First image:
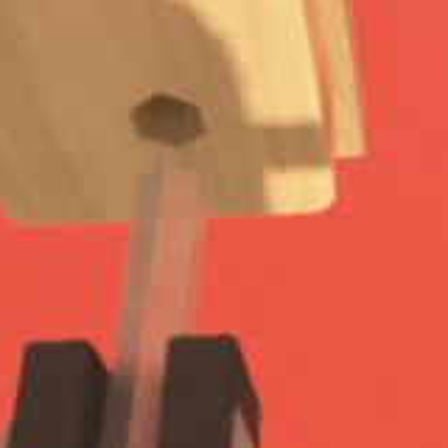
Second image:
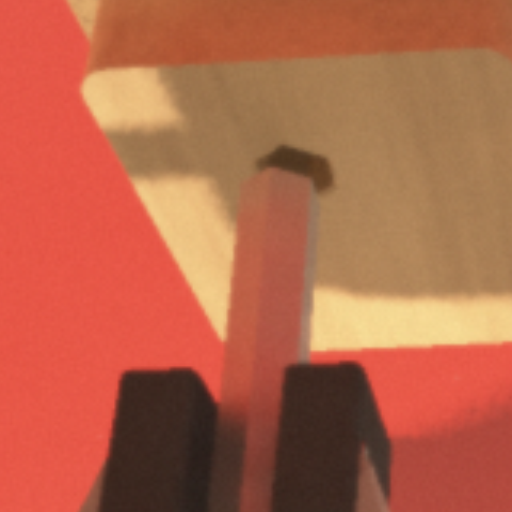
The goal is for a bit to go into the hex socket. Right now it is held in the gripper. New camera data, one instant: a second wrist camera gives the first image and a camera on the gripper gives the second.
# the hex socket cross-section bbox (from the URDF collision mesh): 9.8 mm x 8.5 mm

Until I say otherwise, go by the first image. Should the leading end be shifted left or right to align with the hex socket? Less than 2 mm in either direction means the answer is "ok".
ok
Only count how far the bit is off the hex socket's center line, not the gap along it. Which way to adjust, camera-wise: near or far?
Near.
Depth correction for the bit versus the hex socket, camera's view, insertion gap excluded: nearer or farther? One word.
nearer
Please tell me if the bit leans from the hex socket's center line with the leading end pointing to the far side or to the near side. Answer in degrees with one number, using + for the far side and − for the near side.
-1
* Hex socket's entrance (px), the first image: (169, 124)
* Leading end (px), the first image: (174, 182)
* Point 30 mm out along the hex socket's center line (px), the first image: (145, 321)
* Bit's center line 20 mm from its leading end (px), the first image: (157, 313)
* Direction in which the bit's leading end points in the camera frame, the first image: [0.01, -0.89, 0.45]
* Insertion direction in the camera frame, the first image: [-0.01, -0.88, 0.47]
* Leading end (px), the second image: (281, 190)
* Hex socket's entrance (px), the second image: (294, 175)
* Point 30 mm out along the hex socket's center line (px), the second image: (274, 400)
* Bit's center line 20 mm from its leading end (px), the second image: (268, 341)
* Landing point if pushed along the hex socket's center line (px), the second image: (285, 150)
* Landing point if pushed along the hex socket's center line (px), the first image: (177, 149)
